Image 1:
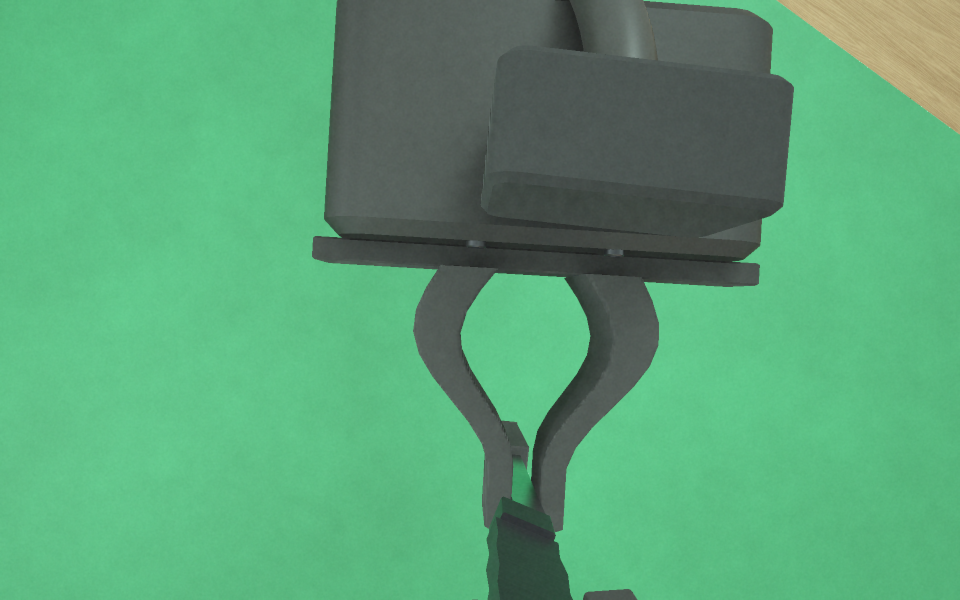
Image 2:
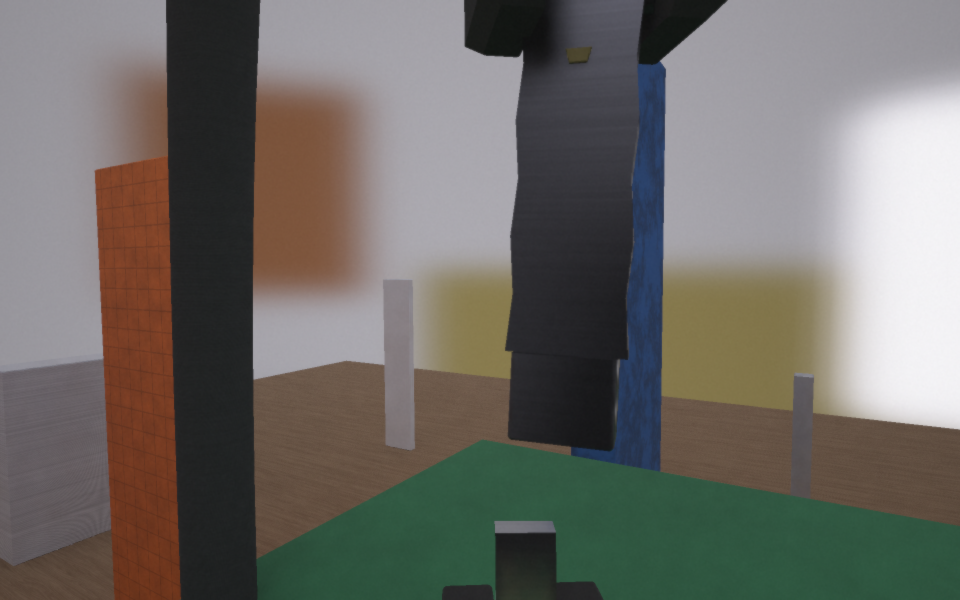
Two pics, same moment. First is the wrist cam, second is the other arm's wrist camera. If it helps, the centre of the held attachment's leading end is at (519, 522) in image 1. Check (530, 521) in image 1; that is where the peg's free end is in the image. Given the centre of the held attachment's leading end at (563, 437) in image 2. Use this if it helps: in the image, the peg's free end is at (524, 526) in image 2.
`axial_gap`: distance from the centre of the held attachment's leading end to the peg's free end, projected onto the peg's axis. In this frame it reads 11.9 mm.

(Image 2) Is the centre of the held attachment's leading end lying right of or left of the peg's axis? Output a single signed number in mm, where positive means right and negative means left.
4.7
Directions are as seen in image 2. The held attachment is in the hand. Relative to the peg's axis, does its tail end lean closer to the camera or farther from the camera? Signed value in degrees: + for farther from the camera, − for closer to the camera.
1
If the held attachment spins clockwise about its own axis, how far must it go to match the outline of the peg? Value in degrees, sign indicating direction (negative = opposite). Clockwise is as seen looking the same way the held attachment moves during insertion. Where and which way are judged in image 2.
-16
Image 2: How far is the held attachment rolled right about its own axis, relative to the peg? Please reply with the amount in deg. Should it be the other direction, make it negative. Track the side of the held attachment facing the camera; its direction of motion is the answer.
-16
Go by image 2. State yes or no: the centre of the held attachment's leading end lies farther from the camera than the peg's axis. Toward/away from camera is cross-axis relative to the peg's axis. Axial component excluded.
no
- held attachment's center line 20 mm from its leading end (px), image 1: (525, 564)
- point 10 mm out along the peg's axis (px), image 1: (536, 538)
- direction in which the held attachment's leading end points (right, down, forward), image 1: [0.02, 0.02, 1.00]
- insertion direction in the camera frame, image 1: [-0.04, 0.02, 1.00]
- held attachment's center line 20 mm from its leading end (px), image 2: (571, 266)
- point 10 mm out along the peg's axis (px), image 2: (523, 445)
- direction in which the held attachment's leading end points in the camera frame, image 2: [-0.05, 1.00, 0.00]
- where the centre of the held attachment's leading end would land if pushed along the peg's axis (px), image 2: (564, 540)
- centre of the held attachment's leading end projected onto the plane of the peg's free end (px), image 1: (514, 503)
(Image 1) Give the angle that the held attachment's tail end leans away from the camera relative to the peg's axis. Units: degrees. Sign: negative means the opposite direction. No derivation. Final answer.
-1
